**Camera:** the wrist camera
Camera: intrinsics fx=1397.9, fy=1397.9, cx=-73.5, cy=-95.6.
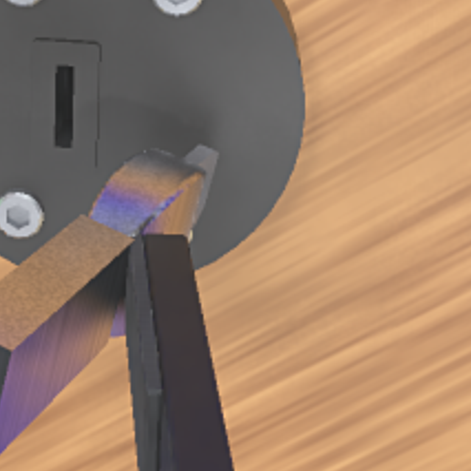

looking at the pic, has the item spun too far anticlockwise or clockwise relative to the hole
clockwise

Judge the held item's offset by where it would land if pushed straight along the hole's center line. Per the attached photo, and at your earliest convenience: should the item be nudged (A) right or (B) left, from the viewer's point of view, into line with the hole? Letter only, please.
B

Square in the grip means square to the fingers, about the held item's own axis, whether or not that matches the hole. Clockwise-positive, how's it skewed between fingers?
+12°

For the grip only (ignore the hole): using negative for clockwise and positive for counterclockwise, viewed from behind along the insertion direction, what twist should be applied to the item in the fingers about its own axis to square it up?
12°

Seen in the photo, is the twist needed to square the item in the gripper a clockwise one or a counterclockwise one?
It's a counterclockwise twist.

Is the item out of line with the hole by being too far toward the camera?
No

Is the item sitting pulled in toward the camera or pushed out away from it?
Pushed out away from the camera, 4.0 mm.

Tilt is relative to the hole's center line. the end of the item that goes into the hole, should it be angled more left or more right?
left

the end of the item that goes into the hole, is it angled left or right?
right
